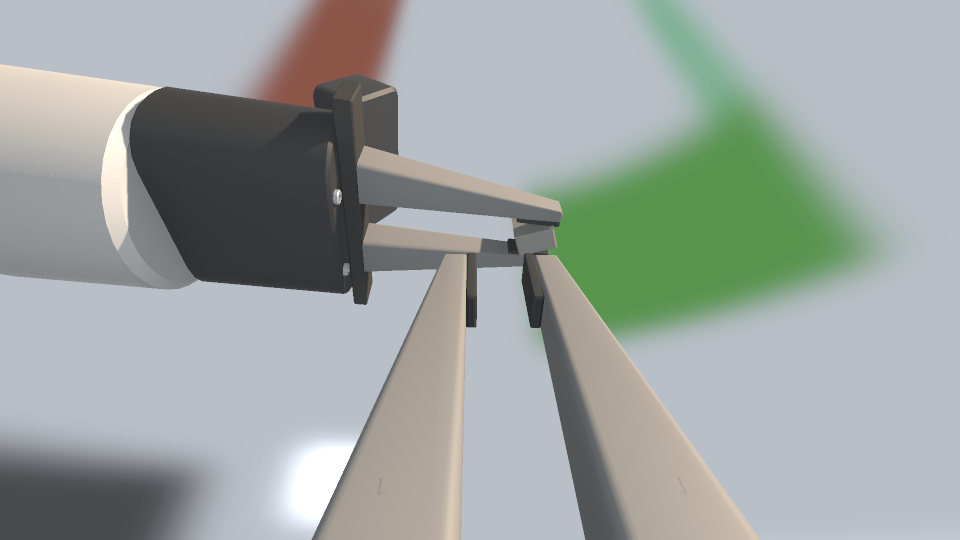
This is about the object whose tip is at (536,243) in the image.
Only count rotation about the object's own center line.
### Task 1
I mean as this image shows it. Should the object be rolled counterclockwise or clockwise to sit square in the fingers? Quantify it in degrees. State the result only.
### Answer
clockwise, 24.3°
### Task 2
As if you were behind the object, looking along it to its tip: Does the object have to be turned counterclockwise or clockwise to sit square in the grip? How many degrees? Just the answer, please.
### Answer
counterclockwise, 24.3°
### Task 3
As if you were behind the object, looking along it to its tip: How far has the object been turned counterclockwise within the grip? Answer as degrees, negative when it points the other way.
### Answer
-24.3
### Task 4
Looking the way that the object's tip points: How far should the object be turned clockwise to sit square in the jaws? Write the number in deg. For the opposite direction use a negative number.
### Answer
-24.3
